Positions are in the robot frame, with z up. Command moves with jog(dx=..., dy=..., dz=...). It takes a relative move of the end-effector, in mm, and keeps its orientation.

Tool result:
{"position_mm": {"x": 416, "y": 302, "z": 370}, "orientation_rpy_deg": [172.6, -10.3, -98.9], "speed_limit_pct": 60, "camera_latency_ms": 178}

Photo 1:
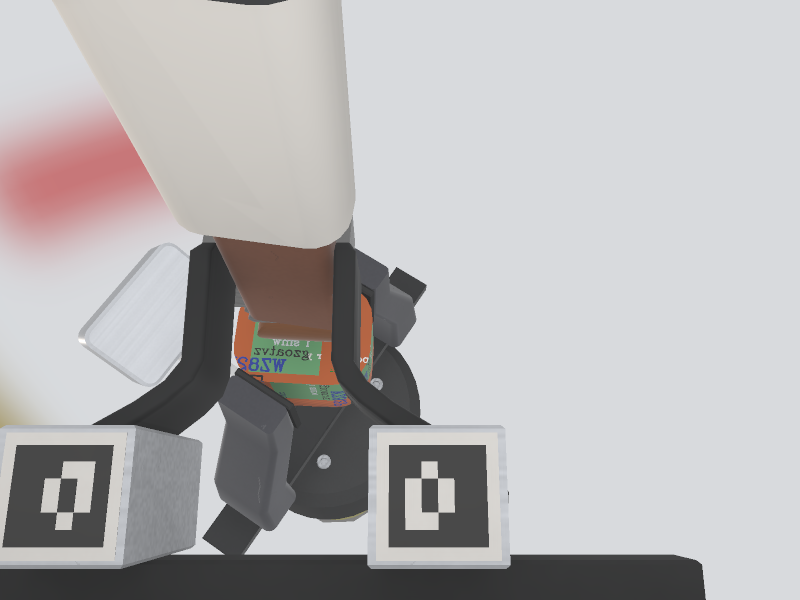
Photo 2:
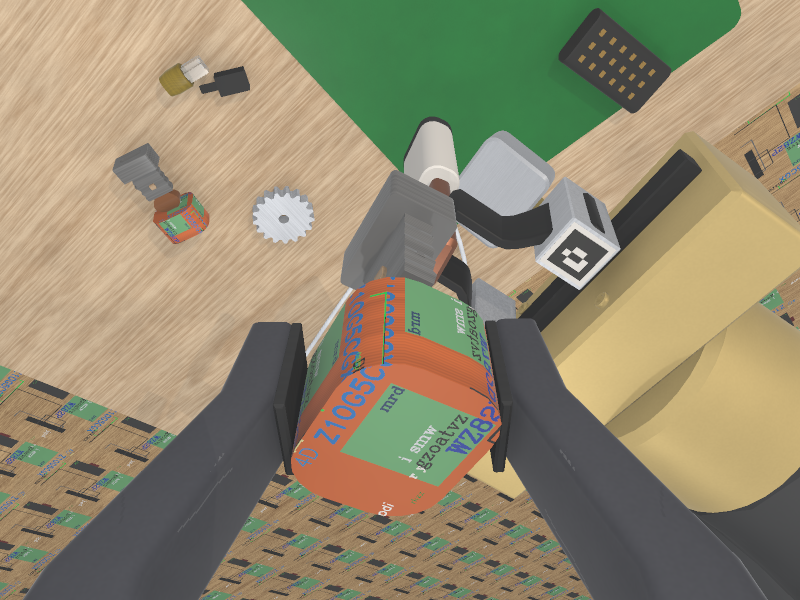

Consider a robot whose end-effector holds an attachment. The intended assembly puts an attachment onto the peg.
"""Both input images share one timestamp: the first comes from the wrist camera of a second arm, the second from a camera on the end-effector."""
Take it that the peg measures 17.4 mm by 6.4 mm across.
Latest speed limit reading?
60%
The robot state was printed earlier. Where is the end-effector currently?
{"x": 416, "y": 302, "z": 370}
